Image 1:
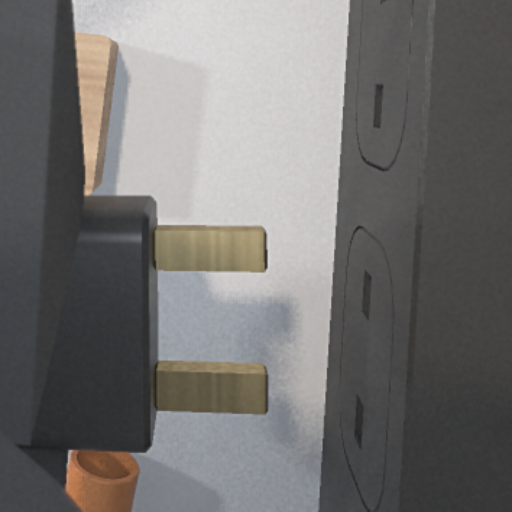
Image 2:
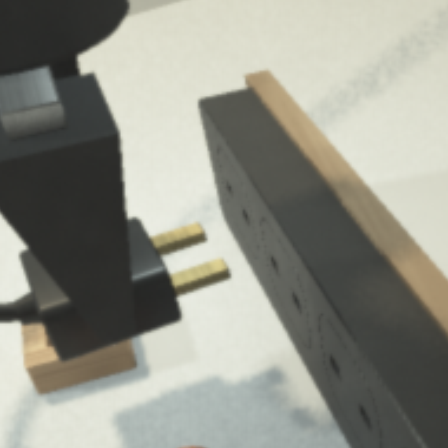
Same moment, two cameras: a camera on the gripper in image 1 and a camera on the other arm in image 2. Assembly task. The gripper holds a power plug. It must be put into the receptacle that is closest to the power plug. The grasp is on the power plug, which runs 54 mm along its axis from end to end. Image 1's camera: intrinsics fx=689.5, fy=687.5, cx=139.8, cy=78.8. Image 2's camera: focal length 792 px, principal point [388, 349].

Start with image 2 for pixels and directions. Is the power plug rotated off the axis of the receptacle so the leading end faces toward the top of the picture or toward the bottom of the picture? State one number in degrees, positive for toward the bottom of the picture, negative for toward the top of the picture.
-2
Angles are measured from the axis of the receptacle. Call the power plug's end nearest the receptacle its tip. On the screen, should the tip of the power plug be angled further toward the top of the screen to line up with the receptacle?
No
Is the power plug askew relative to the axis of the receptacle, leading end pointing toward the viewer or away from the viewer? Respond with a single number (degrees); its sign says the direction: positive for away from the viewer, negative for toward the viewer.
3
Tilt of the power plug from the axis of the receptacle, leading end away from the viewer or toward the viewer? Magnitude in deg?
away, 3°
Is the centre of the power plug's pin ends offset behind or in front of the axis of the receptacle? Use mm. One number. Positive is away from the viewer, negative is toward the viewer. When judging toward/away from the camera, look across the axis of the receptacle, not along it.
0
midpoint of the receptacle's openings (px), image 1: [362, 358]
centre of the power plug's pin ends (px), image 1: [266, 318]
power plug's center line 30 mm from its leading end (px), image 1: [77, 314]
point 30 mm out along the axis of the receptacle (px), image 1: [189, 340]
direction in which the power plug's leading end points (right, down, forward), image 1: [1.00, -0.01, -0.09]
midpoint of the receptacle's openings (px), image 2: [285, 283]
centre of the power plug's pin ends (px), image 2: [215, 249]
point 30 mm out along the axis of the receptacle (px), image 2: [194, 310]
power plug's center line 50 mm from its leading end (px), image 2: [53, 302]
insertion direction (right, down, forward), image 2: [0.91, -0.31, 0.28]
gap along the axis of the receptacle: 18 mm
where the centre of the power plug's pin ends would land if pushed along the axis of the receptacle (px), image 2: [270, 233]
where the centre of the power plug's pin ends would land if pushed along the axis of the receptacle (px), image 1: [386, 330]
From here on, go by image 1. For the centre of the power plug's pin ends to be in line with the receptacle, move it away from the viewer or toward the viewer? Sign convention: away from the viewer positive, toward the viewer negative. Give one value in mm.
16
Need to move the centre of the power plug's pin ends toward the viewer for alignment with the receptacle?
no
